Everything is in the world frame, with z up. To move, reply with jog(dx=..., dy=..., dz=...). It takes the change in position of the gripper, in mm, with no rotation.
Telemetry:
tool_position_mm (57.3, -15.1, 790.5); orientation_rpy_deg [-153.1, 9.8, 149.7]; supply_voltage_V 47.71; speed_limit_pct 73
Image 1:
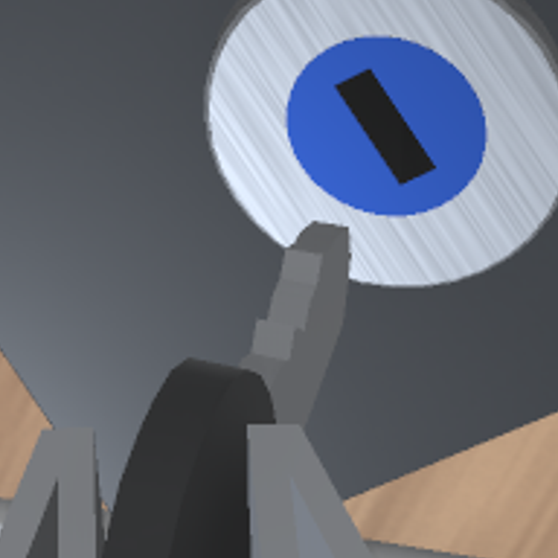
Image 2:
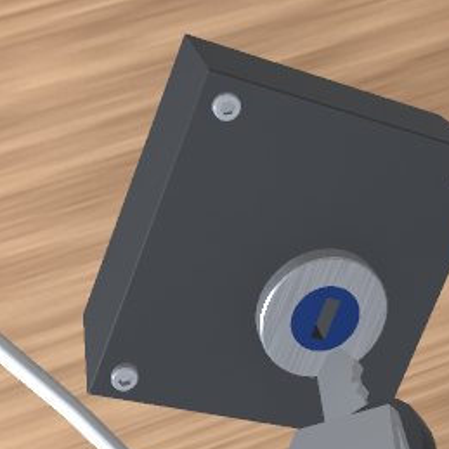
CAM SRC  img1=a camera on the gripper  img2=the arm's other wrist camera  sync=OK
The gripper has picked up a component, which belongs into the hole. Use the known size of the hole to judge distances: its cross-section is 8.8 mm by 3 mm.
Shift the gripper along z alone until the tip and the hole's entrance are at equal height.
jog(dx=0.0, dy=0.0, dz=-13.9)
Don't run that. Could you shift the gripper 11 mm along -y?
jog(dx=0.0, dy=-11.0, dz=0.0)
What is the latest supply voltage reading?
47.71 V
